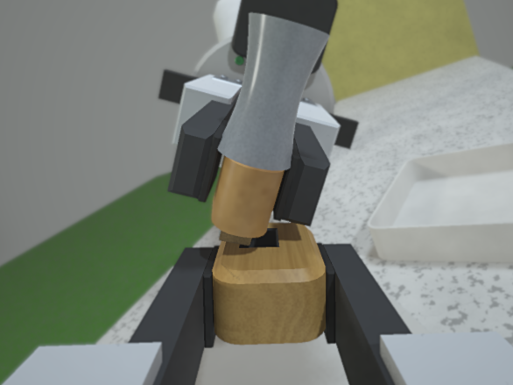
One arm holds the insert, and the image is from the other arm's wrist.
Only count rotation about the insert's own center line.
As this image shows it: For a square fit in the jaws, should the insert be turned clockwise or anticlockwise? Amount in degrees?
6.7° clockwise
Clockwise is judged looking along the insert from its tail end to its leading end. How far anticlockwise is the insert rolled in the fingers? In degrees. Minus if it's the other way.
6.7
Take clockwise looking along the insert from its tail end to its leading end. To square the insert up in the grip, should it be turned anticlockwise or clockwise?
clockwise
